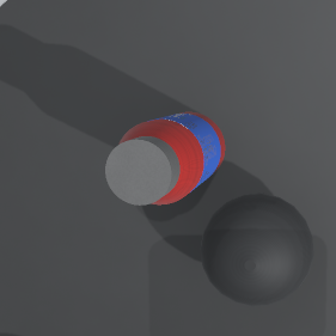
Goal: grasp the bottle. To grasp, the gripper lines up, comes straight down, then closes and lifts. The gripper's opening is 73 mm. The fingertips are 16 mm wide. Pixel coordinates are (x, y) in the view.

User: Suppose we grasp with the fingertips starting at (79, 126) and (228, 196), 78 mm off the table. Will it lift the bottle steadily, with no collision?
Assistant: Yes.
